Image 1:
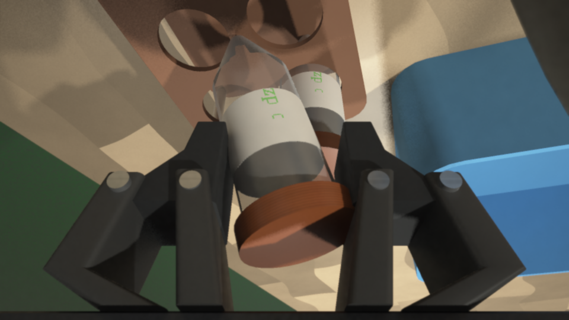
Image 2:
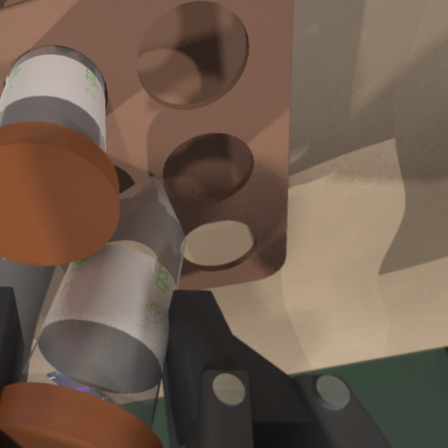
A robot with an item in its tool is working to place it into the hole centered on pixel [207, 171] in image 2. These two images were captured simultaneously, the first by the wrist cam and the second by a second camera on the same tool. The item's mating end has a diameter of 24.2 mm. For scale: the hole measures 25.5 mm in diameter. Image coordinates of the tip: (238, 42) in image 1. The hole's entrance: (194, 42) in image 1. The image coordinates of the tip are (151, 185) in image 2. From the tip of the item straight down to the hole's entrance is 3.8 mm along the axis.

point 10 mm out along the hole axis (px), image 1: (190, 60)
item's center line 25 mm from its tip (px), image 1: (254, 92)
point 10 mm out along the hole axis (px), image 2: (214, 194)
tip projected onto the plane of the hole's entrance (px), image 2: (150, 177)
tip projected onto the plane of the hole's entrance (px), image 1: (239, 36)
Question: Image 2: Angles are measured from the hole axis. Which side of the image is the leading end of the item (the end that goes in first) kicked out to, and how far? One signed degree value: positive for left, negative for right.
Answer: -14°
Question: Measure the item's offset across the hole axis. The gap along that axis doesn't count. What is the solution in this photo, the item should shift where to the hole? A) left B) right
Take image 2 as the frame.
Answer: B
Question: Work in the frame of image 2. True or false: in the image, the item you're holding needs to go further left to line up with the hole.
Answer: False
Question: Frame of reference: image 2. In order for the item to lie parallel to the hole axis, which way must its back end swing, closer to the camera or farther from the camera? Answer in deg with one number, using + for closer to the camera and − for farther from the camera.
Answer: -6
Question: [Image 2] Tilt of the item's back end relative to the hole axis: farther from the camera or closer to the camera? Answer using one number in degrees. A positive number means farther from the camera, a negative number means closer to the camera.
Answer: -6
